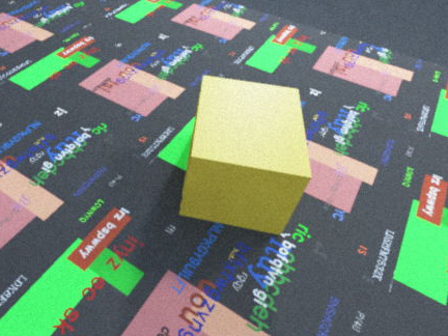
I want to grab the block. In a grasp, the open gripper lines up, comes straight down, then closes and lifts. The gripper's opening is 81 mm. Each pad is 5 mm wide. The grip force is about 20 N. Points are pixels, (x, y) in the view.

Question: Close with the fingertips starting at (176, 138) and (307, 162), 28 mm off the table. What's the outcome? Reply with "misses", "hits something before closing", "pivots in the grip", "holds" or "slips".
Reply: holds
